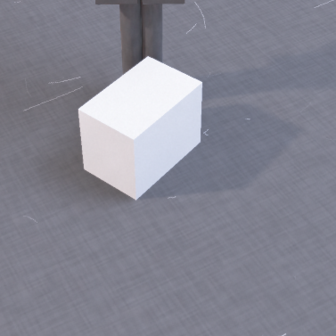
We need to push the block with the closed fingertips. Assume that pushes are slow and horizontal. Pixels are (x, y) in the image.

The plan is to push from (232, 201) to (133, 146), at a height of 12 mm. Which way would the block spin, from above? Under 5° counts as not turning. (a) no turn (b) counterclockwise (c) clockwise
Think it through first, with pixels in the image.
In the image, it goes mostly left.
The center of mass is at (142, 126). Projected to the push's height, it's at (142, 138).
The push's line passes below the center of mass.
Pushing left, below the center of mass, turns it clockwise.
Answer: c
